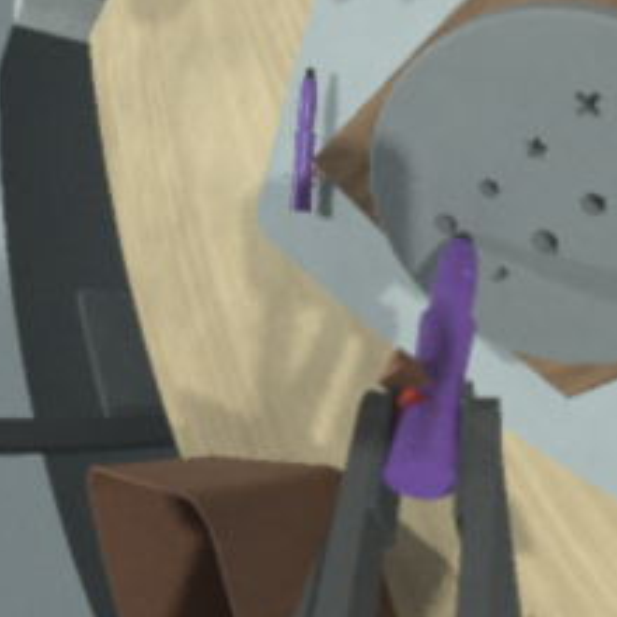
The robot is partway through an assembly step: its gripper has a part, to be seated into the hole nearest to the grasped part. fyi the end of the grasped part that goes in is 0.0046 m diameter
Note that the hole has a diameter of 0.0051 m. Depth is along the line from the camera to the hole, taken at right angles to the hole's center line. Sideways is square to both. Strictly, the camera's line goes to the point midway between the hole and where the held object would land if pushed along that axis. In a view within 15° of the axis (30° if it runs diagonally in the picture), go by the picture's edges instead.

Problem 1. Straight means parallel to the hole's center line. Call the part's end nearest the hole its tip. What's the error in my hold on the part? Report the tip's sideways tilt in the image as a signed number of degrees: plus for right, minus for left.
-12°
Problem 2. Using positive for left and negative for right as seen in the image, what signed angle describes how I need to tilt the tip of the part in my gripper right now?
-12°
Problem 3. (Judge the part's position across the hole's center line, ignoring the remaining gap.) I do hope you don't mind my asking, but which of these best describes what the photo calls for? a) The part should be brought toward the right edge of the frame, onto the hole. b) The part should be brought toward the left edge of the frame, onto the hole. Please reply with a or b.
b
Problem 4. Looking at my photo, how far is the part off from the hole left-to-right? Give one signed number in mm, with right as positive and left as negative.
+4.6 mm
